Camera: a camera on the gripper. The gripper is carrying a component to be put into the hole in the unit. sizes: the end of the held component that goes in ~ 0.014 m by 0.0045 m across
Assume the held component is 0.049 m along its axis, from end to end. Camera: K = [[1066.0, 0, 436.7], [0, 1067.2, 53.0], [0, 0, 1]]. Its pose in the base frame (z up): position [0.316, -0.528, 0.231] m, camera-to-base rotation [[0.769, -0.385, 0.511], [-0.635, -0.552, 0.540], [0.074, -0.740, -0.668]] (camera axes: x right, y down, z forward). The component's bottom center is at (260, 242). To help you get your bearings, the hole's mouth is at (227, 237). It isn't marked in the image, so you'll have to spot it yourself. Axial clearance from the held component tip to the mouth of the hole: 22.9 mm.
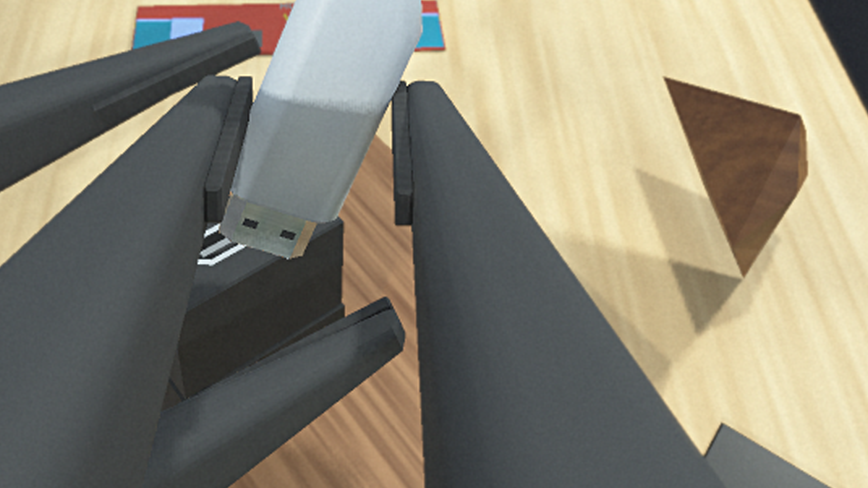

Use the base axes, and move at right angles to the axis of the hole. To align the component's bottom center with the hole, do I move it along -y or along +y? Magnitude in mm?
+y, 20.0 mm
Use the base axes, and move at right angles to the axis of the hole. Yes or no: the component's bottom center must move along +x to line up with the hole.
yes
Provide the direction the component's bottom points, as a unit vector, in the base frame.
[-0.47, -0.04, -0.88]
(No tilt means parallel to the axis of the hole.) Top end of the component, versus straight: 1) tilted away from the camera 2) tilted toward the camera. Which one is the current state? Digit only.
1
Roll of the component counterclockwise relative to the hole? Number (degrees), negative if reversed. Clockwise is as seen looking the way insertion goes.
-38
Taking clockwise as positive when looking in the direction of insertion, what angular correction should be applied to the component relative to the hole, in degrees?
-38°
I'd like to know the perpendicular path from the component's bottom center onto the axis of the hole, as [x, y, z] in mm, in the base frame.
[4.7, 20.0, 0.0]
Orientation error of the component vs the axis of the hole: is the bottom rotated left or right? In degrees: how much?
left, 23°
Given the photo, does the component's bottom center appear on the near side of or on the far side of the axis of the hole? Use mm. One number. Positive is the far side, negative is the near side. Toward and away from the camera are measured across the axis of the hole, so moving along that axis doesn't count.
-19.8
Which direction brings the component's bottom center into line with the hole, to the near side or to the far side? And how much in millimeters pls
far side, 19.8 mm
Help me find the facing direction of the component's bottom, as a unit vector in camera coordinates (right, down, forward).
[-0.40, 0.85, 0.33]
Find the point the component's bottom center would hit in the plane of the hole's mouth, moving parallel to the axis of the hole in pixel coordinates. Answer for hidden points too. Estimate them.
(265, 325)
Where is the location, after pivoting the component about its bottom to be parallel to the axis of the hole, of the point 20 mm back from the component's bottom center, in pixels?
(255, 158)
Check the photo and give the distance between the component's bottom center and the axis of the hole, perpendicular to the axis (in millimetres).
20.6 mm
